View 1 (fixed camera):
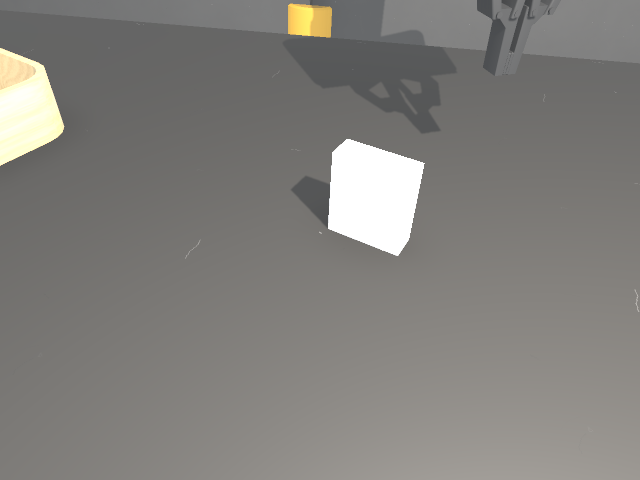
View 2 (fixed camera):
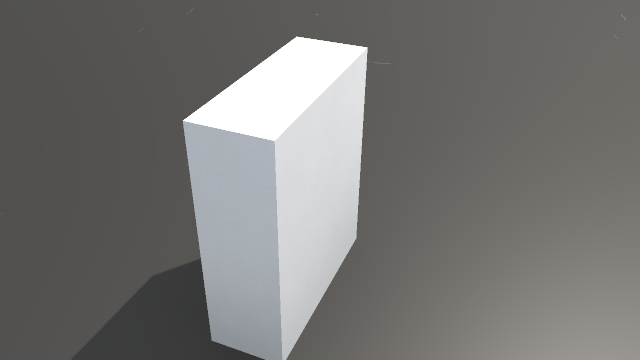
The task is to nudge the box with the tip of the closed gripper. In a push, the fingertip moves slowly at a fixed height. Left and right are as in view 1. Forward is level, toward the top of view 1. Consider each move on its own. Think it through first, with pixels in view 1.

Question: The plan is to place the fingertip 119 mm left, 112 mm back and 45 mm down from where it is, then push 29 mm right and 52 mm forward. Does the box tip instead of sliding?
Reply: Center of mass: (372, 198)
Path: (352, 195) to (387, 156)
The push is 62 mm up, and the edge of the base is 12 mm past the center of mass.
Tipping takes table friction over about 0.2, and most tables have more.
Answer: Yes

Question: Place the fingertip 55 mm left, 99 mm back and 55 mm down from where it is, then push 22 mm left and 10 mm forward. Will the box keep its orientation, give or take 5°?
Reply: Center of mass: (372, 198)
Path: (439, 198) to (406, 189)
The line of the push goes through the center of mass.
That leaves almost no lever to turn it.
Answer: Yes.
